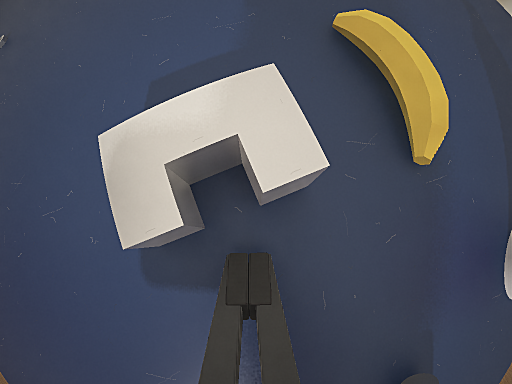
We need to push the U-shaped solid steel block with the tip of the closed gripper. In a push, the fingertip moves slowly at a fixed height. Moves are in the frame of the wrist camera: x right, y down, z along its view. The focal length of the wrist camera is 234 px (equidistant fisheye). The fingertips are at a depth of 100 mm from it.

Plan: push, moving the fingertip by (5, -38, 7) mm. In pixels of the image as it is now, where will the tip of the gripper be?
(260, 176)

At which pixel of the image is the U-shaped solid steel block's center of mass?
(206, 155)

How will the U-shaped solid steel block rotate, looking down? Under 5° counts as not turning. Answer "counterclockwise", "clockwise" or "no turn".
counterclockwise

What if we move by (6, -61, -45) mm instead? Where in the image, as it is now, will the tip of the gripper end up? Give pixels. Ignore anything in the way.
(267, 73)

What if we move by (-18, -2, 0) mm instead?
(208, 257)

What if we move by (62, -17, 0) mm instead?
(380, 221)
